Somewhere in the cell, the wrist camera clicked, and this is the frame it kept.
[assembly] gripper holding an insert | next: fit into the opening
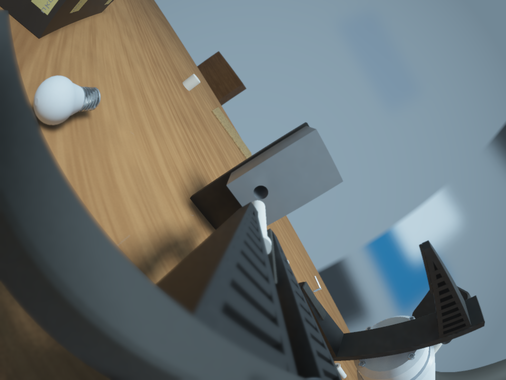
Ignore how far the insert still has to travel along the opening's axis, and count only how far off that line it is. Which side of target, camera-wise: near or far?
Far.

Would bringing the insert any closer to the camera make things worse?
No

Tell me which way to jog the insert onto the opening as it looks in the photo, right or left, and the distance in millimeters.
Right, 1.9 millimeters

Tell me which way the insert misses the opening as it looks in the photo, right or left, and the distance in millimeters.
Left, 1.9 millimeters
